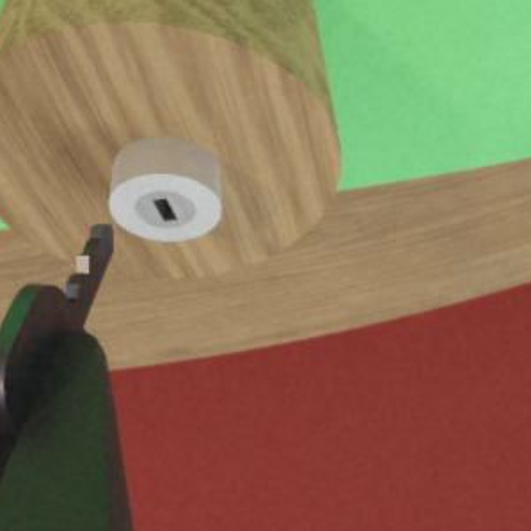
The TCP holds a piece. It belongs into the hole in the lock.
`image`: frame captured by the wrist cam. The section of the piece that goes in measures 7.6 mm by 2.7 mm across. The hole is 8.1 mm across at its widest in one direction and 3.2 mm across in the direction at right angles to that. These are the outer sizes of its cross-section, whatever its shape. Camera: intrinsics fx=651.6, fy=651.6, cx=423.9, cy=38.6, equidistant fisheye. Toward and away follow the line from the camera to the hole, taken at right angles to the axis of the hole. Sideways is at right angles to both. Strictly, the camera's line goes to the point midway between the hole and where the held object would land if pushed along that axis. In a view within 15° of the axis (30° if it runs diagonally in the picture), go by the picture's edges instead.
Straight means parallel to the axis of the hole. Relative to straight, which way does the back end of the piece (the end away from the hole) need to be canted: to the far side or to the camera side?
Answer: Far side

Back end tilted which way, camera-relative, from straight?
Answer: Toward the camera.

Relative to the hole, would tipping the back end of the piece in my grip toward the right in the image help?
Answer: Yes

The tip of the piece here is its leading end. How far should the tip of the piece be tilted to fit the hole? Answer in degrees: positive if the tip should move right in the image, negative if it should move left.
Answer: -14°

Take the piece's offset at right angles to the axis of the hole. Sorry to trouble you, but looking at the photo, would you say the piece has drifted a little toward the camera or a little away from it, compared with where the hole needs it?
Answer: toward
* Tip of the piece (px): (106, 228)
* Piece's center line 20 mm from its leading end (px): (74, 300)
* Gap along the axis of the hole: 7.1 mm
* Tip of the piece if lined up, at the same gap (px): (164, 237)
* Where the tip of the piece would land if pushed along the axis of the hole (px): (109, 200)
